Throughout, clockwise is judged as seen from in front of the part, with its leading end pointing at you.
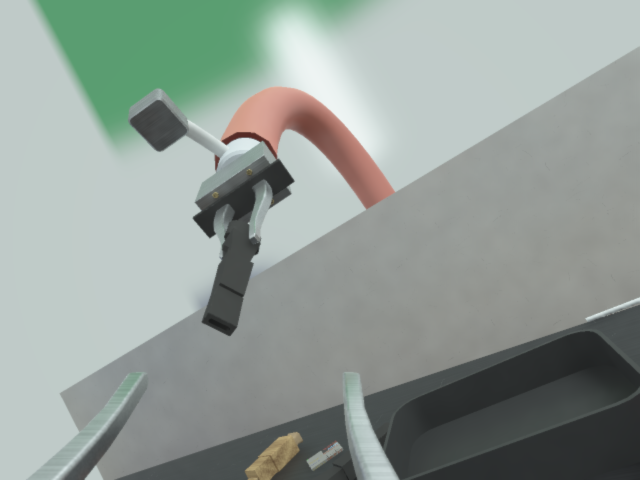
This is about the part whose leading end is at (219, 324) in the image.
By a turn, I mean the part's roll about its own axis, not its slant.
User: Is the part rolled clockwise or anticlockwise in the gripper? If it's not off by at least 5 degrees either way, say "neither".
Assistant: anticlockwise
